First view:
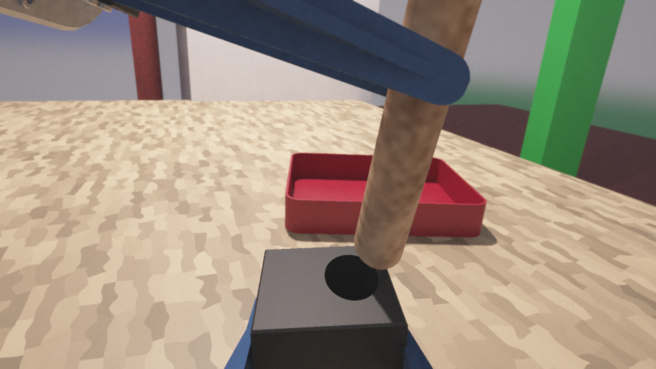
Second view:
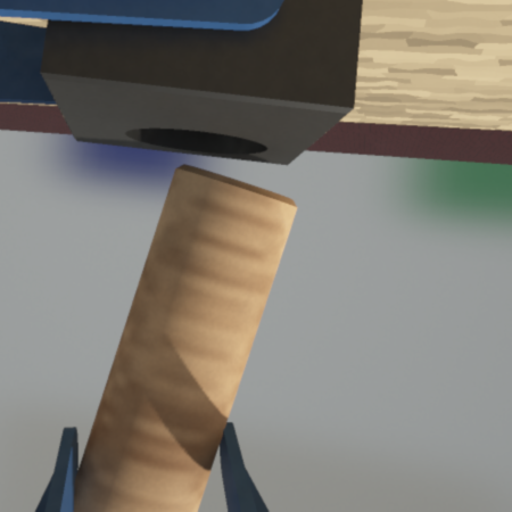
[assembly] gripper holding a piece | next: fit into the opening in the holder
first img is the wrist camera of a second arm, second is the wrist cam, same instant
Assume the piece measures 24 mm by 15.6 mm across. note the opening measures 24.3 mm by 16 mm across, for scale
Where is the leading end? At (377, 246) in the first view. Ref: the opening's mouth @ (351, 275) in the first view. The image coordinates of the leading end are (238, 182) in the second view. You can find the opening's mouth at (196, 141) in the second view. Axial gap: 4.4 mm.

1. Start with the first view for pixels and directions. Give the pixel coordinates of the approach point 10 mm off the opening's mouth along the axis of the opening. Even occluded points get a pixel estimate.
(351, 245)

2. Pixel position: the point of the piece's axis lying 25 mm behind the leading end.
(395, 179)

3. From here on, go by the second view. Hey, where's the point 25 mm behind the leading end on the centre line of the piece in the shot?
(196, 311)

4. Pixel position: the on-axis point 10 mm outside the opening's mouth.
(189, 199)

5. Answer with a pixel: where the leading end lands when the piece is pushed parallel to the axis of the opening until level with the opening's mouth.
(241, 158)

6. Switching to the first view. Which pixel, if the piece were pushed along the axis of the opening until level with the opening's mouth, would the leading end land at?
(377, 258)

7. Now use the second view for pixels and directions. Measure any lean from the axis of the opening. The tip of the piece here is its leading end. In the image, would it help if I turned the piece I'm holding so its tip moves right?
No

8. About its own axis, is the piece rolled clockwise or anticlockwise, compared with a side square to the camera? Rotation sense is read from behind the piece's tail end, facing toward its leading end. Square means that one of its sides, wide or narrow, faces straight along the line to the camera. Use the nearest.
clockwise

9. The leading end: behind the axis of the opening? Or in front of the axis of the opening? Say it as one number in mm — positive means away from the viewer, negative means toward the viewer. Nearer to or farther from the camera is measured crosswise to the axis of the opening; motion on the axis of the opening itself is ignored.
10

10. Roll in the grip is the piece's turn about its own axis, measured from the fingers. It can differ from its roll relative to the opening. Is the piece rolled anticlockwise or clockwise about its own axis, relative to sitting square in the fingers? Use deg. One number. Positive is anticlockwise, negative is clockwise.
-9

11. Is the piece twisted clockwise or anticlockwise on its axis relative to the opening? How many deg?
clockwise, 11 deg

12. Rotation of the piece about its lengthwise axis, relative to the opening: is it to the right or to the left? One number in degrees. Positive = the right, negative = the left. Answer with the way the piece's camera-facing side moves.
11

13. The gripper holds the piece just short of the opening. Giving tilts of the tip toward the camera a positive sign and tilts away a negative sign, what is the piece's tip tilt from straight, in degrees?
+7°

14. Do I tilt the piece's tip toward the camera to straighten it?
No.

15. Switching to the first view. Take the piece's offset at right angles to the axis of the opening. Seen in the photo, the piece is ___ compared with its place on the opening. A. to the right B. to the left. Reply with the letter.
A

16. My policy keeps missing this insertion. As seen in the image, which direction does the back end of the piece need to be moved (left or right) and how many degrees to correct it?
Left, 10 degrees
